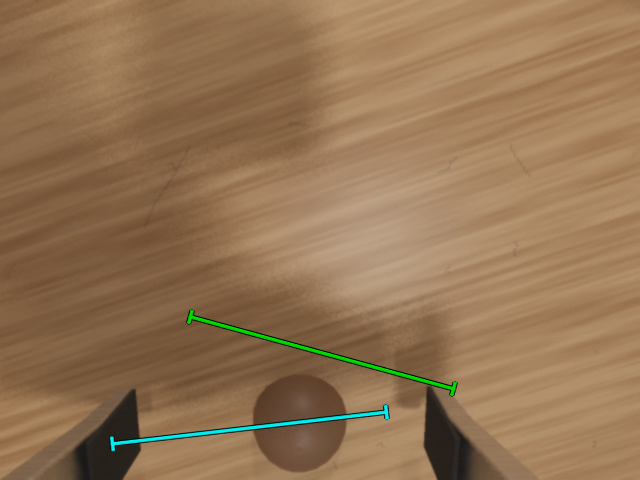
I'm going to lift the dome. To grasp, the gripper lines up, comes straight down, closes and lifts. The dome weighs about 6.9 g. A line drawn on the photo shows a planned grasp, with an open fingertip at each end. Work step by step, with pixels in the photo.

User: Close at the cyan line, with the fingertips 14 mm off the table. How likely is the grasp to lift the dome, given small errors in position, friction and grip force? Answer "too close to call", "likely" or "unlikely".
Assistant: Open fingertips: (112, 443) and (386, 412)
Way in: clear.
The fingers overlap it by 3 mm from their tips.
They meet a corner or a slope.
That's too steep for friction to hold.
Answer: unlikely
